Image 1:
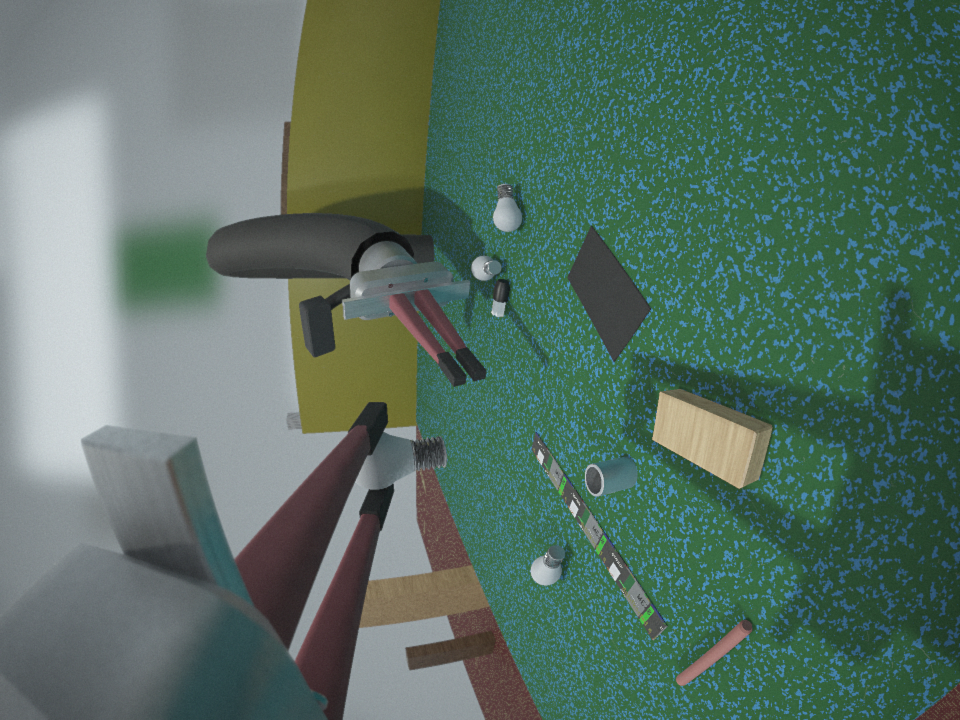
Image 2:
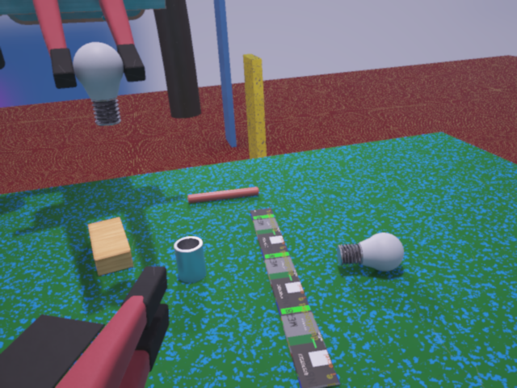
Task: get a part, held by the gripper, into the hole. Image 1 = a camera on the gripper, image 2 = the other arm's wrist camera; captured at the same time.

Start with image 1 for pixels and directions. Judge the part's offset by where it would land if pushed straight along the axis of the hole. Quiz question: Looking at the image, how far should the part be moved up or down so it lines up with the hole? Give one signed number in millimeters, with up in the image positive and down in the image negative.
-25 mm
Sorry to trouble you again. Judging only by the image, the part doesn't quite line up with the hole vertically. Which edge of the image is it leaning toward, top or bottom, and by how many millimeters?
Top, 25 mm
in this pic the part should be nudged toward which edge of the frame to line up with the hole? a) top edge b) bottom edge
b
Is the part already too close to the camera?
Yes
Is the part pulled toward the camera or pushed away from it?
pulled
